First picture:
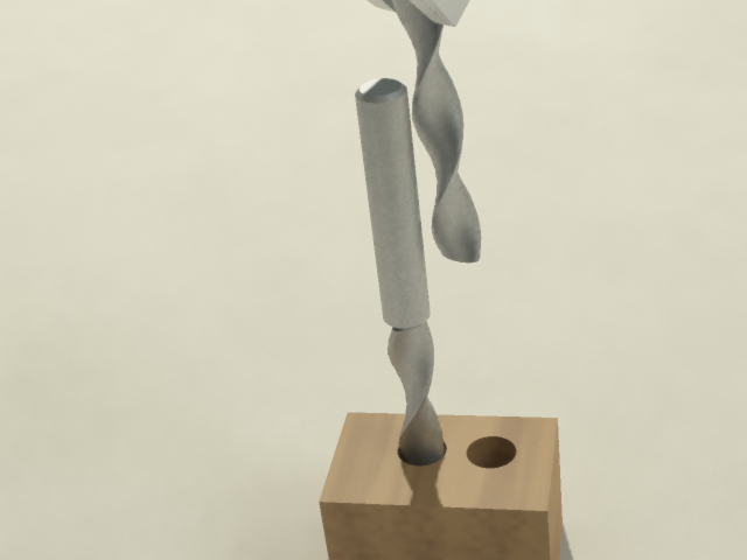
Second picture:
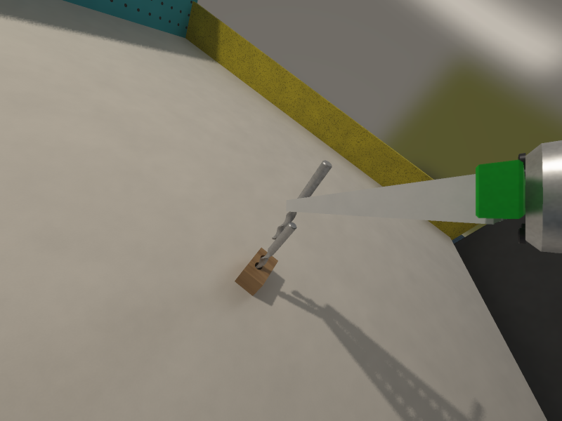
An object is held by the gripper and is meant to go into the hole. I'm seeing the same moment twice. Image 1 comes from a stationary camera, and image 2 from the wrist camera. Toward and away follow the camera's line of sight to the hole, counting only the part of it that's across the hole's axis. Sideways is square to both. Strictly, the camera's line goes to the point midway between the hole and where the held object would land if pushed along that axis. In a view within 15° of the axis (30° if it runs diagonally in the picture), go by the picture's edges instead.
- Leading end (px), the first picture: [460, 255]
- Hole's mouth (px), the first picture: [491, 452]
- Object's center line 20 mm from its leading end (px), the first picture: [440, 135]
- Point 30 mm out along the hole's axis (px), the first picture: [478, 296]
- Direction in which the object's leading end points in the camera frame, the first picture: [0.17, 0.87, 0.47]
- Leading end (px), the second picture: [275, 237]
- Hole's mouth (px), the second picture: [264, 258]
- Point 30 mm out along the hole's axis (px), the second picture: [278, 241]
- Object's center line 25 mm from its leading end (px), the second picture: [287, 220]
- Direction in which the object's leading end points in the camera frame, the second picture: [-0.42, 0.65, 0.63]
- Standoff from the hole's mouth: 34.4 mm
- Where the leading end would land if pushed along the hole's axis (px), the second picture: [259, 257]
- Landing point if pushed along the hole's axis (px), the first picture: [475, 433]

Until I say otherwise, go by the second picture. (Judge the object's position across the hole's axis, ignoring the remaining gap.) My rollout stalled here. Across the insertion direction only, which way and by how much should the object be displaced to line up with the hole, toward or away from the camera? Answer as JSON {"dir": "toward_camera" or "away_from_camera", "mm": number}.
{"dir": "away_from_camera", "mm": 3.3}

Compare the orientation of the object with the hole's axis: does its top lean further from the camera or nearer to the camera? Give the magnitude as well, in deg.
4° nearer

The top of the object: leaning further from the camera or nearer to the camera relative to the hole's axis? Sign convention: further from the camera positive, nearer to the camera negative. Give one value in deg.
-4

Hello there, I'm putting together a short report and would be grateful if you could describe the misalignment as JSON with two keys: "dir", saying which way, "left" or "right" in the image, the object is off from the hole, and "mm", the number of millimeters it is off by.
{"dir": "left", "mm": 4.5}

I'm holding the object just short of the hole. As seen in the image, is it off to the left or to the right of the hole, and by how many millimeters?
To the left, 4.5 mm

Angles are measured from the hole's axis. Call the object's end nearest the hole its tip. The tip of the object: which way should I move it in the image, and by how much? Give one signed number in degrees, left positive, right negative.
3°

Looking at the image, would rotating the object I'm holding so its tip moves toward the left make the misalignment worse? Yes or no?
No
